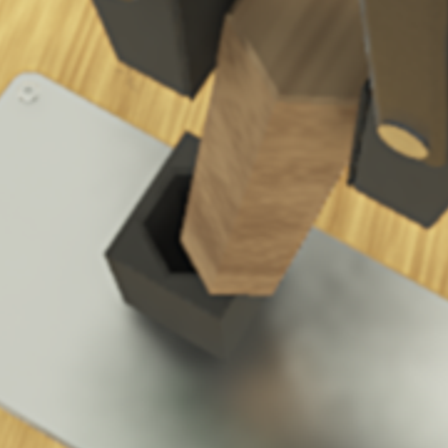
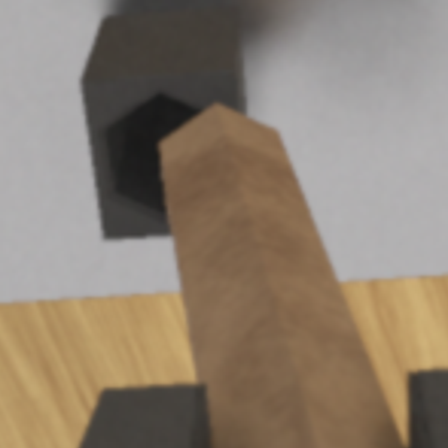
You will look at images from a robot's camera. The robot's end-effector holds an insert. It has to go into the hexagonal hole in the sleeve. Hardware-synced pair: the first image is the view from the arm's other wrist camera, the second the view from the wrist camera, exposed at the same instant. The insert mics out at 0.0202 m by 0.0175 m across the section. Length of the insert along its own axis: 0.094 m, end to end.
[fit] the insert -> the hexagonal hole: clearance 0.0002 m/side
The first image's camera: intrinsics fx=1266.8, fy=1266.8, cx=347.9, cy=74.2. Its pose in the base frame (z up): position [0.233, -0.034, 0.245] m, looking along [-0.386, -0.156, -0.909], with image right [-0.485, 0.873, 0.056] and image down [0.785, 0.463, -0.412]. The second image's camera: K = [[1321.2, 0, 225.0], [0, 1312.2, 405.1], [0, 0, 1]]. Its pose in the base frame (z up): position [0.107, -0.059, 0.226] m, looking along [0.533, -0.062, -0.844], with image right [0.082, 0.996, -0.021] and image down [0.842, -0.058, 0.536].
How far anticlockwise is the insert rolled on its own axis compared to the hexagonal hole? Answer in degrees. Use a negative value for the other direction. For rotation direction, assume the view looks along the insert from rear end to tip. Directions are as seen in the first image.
0

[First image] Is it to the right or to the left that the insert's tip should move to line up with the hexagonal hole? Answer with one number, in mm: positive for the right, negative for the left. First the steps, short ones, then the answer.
Tip at [242, 242], hexagonal hole at [202, 221]
Gap along the axis ≈ 3.1 mm
Pushed straight in, it lands at [242, 248]
Its miss has a component of 36.7 px to the right
Scale that way ≈ 5.91 px/mm
Offset = 36.7 / 5.91 = 6.2 mm
=> -6.2

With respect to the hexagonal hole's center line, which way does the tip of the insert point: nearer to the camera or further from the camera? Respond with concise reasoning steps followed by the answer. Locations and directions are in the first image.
Tip at [242, 242]
50 mm back along its center line: [276, 152]
If it were straight, that would be at [234, 131]
The difference has a component of 24.6 px nearer to the camera
At about 7.1 px/mm, that's 24.6 / 7.1 = 3.5 mm
Its rear end leans asin(3.5 / 50) = 4° that way, so its tip points further from the camera
=> further

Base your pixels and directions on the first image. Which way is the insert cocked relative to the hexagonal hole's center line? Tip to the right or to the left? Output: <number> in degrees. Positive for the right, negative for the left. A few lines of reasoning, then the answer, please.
Tip at [242, 242]
50 mm back along its center line: [276, 152]
If it were straight, that would be at [234, 131]
The difference has a component of 39.4 px to the right
At about 7.63 px/mm, that's 39.4 / 7.63 = 5.2 mm
Its rear end leans asin(5.2 / 50) = 6° that way, so its tip points to the left
=> -6

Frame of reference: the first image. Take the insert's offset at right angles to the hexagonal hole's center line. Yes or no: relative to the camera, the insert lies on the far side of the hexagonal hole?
No

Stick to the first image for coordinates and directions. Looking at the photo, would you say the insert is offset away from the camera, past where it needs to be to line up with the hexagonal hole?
No
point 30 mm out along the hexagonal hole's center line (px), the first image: [192, 159]
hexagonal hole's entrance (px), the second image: [166, 159]
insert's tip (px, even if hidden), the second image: [221, 167]
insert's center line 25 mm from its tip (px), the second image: [240, 235]
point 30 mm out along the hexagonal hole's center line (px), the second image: [153, 244]
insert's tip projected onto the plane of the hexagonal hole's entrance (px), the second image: [221, 159]
